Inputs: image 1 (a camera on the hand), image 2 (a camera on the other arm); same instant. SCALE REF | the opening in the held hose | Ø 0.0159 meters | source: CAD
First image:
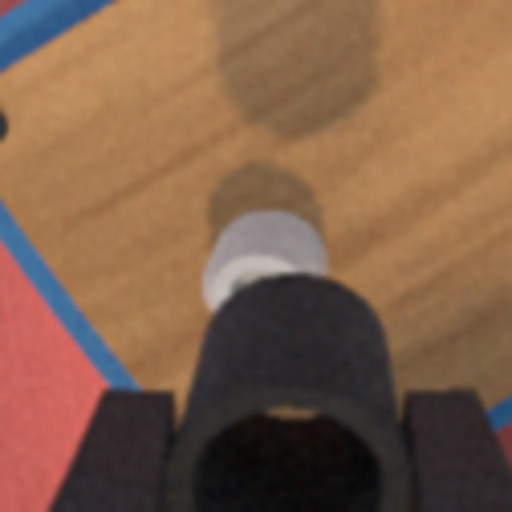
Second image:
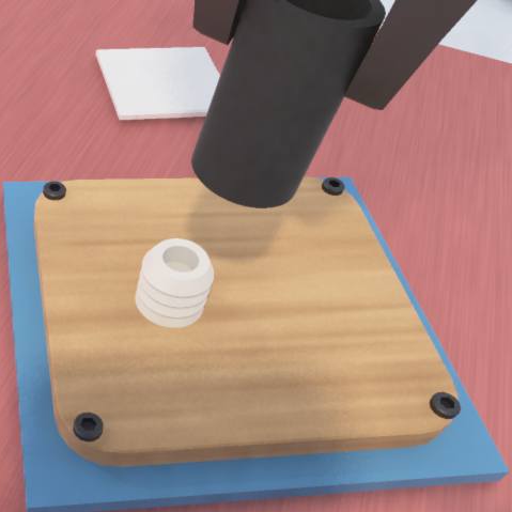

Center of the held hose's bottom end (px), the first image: [295, 354]
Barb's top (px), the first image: [259, 297]
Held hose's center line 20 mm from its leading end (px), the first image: [291, 426]
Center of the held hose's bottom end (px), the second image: [243, 173]
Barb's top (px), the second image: [180, 258]
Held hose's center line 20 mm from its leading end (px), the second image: [285, 75]
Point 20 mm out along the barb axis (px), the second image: [200, 184]
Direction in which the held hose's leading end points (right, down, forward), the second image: [-0.17, 0.65, 0.74]
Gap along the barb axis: 23.6 mm
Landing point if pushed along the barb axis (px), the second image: [214, 262]
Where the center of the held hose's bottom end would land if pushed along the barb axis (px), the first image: [311, 278]
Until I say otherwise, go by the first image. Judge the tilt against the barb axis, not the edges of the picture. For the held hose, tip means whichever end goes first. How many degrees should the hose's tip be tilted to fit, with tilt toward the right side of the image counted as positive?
2.9°
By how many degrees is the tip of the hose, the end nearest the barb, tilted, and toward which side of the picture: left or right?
2.9° to the left
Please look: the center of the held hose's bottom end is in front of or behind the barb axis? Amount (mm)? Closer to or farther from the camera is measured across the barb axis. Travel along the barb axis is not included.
4.3 mm in front
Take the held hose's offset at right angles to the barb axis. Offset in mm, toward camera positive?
4.3 mm
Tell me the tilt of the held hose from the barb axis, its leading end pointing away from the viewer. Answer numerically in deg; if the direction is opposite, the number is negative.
4.7
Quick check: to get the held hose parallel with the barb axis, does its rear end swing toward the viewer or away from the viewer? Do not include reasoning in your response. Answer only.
Away
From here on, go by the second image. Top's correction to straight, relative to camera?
3.2° toward the camera.
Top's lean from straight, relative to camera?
3.2° away from the camera.
